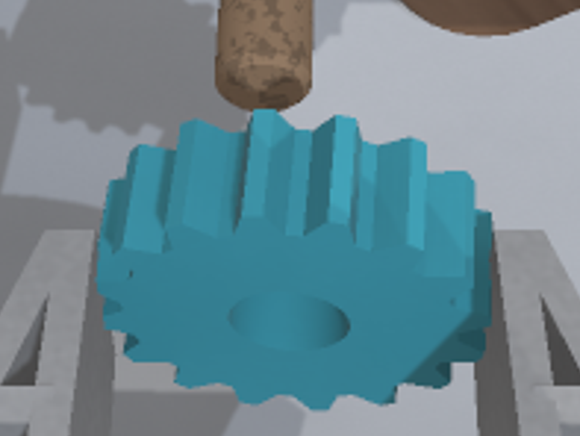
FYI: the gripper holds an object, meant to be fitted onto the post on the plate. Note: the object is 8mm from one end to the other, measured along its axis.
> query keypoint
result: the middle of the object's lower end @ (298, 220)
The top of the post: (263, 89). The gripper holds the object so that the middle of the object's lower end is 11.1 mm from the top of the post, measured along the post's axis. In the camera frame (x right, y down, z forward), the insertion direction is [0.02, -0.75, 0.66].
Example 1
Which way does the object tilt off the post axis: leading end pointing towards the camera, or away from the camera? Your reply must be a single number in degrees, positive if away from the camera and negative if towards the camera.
-1.7

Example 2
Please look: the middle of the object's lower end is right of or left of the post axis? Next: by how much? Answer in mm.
right, 2.8 mm

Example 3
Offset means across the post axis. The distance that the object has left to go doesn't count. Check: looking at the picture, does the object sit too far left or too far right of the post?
Too far right

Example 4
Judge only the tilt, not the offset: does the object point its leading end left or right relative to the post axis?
right

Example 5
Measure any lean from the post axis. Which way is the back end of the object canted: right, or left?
It's canted left.

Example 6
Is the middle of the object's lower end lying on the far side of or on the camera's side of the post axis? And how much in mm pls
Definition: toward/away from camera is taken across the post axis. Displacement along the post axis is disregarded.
far side, 0.1 mm

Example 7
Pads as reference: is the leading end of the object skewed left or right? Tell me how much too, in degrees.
right, 4.6 deg

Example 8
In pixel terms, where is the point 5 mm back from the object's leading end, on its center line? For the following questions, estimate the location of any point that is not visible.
(292, 284)

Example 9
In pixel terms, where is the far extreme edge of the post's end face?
(262, 113)

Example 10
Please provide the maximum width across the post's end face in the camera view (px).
81 px

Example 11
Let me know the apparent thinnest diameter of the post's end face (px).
49 px

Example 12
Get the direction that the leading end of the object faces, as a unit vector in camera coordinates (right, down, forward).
[0.08, -0.77, 0.64]

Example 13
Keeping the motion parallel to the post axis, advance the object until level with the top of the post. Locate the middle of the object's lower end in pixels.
(300, 91)

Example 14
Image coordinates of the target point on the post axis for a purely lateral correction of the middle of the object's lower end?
(258, 218)

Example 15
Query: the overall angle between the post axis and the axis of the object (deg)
4.0 deg
